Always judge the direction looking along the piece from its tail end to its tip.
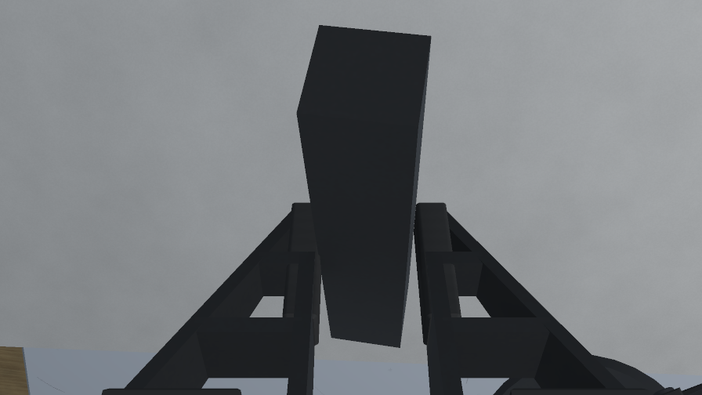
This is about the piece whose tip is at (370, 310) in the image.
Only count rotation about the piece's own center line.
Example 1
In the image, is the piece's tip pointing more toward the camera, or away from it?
away

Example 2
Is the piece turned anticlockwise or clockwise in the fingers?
clockwise
